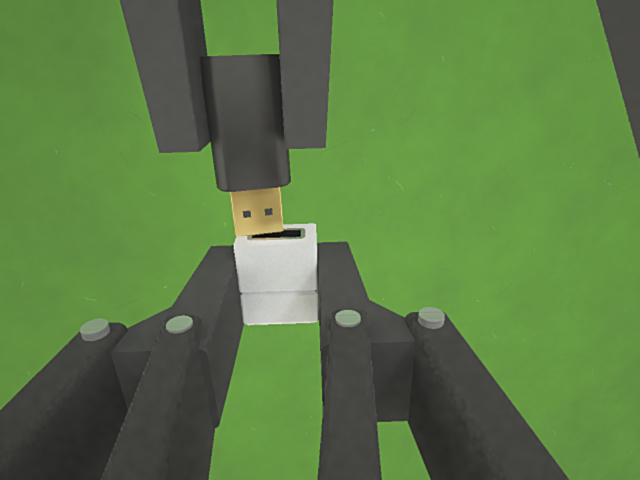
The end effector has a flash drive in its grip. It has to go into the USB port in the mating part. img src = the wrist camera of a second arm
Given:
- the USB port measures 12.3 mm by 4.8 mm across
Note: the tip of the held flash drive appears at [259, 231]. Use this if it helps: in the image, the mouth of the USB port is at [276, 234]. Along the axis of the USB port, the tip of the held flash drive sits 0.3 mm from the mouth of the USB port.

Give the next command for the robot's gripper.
Tilt the flash drive's tail end 2.1° nearer to the camera, pivoting on its leading end. Twist it 11.0° clockwise, as seen from its tail end. Shift the flash drive 4 mm to the right and 2 mm nearer to the camera. Then slide it straight in.
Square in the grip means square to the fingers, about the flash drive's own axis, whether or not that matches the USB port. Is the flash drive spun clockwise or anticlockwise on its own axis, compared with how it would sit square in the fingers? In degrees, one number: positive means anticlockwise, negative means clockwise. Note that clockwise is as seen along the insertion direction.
+11.0
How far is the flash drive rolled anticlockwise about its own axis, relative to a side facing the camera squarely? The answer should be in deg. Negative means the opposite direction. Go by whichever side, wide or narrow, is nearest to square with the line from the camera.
+2.5
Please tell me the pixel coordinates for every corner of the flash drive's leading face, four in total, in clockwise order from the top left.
[235, 231], [281, 225], [283, 231], [235, 237]
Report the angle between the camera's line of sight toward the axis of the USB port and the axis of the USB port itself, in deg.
66.4
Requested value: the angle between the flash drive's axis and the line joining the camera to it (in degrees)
69.1
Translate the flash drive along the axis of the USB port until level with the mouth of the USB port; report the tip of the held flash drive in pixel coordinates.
[259, 232]
